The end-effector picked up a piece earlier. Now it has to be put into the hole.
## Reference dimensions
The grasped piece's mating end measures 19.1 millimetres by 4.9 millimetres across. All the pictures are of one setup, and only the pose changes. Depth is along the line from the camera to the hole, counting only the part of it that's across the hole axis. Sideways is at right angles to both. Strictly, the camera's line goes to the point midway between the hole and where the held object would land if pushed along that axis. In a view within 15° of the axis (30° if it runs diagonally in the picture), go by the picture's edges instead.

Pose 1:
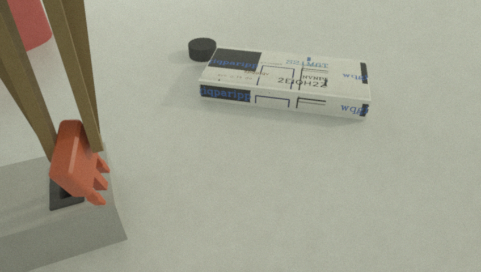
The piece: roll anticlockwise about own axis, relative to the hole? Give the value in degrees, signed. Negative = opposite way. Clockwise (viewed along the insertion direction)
-19
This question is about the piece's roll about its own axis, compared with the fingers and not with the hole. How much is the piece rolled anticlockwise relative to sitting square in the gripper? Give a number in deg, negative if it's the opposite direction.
-17
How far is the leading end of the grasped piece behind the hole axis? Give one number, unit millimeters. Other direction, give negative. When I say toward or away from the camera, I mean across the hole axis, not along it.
-15.5
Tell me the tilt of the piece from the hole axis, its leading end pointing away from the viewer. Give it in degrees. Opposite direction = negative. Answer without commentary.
19
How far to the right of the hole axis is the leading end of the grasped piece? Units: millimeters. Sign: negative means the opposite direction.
13.4
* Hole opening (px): x=65, y=182
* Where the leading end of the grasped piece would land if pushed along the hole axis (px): x=104, y=191

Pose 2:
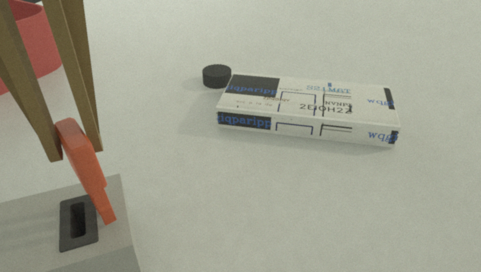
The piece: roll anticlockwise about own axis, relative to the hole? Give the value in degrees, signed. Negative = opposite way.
15
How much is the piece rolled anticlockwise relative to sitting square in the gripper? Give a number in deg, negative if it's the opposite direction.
15
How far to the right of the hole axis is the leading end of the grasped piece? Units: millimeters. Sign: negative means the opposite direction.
10.7
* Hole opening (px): x=77, y=219
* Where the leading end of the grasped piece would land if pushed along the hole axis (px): x=104, y=212

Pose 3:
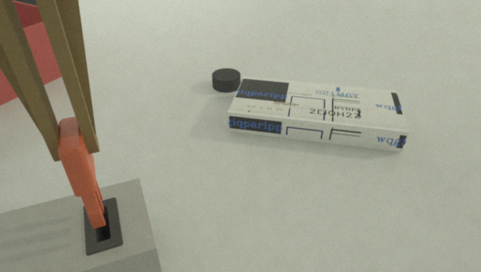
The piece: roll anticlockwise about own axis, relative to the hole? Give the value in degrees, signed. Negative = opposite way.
0
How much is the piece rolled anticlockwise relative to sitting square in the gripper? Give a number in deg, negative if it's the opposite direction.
0
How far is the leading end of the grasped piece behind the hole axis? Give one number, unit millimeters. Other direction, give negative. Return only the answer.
0.0
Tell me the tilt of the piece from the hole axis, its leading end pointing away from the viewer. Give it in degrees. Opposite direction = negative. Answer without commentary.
0
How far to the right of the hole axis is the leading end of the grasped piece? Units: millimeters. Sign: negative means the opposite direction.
0.0
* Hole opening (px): x=101, y=223
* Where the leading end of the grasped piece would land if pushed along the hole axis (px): x=101, y=223
